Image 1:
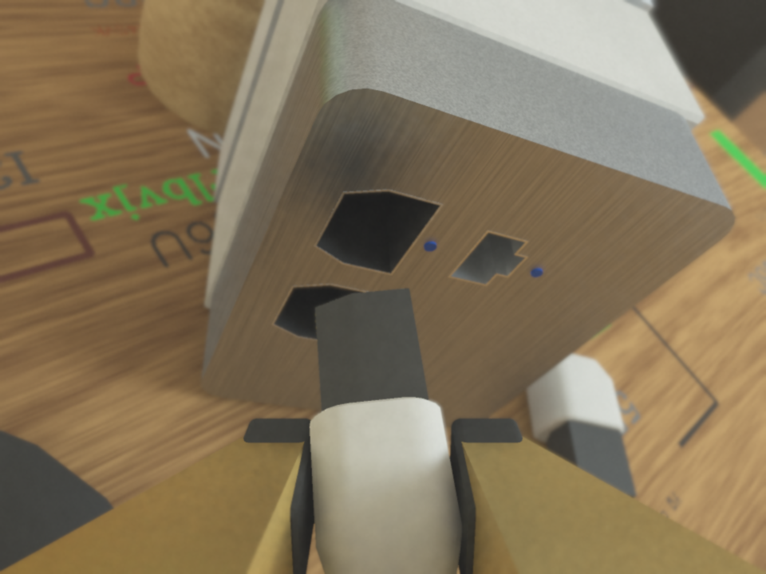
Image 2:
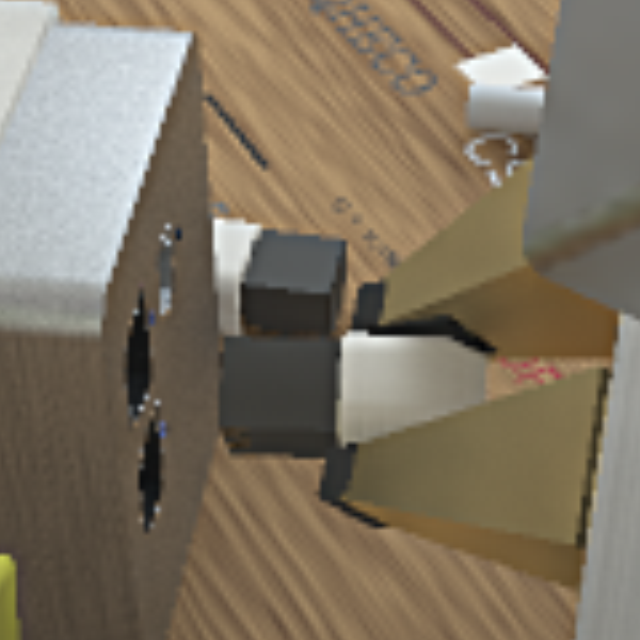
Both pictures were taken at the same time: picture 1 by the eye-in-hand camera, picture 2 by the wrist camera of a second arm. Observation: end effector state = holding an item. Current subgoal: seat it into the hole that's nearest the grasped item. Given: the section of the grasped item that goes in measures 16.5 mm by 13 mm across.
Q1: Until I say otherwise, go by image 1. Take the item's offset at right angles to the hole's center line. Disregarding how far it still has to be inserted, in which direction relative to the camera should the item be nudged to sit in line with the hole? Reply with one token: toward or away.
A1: toward
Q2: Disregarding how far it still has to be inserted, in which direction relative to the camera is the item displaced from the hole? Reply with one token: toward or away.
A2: away
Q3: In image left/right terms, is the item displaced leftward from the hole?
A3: Yes
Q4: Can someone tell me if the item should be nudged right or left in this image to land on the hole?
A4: It should be nudged right.
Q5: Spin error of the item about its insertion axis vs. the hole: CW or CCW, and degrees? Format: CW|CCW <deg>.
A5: CCW 24
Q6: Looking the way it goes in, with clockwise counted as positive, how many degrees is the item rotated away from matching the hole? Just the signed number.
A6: -24
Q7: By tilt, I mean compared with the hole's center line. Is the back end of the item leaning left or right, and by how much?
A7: Right, 3°
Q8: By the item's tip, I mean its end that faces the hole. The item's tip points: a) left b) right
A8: a
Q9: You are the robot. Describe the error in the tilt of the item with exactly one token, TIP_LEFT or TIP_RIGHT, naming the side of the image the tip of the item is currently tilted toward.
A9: TIP_LEFT
